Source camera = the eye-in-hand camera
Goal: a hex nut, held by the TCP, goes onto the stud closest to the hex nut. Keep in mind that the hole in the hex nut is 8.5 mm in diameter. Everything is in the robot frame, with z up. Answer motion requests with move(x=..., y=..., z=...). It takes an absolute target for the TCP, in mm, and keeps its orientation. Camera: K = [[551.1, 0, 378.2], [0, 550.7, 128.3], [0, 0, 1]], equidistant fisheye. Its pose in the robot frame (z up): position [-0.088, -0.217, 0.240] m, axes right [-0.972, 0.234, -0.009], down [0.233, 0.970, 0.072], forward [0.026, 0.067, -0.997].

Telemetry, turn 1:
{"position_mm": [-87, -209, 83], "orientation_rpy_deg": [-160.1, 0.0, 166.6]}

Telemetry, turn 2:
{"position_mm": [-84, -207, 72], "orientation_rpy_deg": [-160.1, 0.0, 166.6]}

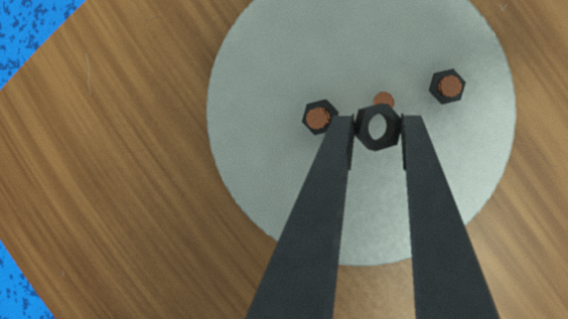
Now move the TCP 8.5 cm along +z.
move(x=-84, y=-207, z=157)
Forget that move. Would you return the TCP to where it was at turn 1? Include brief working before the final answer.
Now at [-84, -207, 72]
Move by [-3, -2, 11]
x: -84 - 3 = -87
y: -207 - 2 = -209
z: 72 + 11 = 83
Answer: move(x=-87, y=-209, z=83)
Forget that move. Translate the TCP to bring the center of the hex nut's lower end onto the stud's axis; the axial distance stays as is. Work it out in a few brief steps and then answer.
Now at [-84, -207, 72]
Move by [-5, -6, 0]
x: -84 - 5 = -89
y: -207 - 6 = -213
z: 72 + 0 = 72
Answer: move(x=-89, y=-213, z=72)
